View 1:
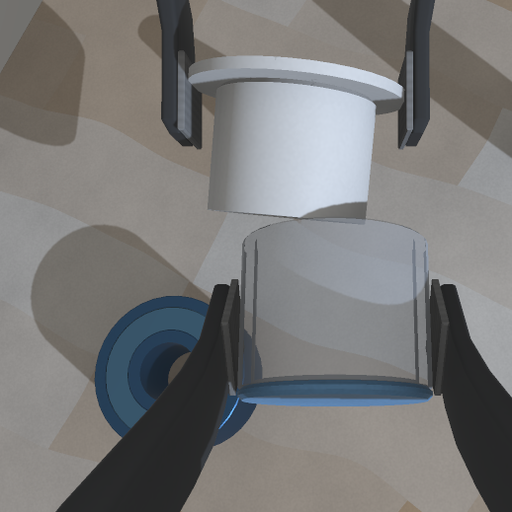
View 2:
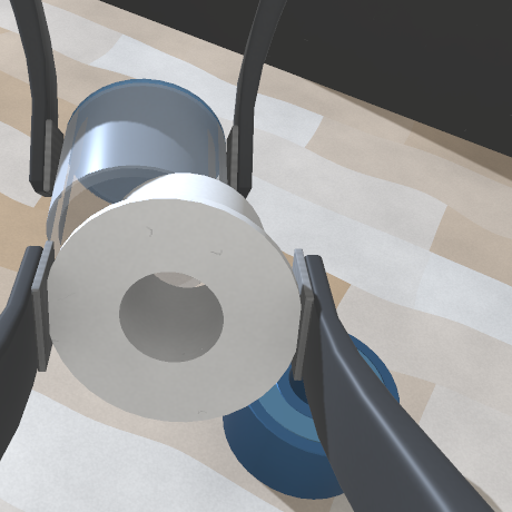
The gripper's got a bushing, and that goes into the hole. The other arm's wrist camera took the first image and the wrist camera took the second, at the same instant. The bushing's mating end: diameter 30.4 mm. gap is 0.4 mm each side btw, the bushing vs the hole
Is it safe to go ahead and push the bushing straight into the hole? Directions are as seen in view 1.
Not yet. Swing the bushing's rear end 5° left and 19° away from the camera, pivoting on its leading end. Move the bushing 9.4 mm right and 2.3 mm away from the camera. Then slide it straight in.
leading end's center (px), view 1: (286, 217)
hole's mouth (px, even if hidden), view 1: (335, 246)
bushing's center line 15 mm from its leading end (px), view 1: (293, 139)
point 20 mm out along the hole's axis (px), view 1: (335, 152)
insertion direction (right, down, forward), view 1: [0.00, 0.97, -0.24]
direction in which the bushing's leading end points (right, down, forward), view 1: [-0.09, 0.99, 0.08]
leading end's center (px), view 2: (185, 248)
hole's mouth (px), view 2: (137, 238)
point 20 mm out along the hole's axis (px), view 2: (131, 317)
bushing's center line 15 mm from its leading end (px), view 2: (177, 287)
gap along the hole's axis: 5.1 mm
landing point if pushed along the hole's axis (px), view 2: (185, 230)
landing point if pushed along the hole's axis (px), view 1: (286, 242)
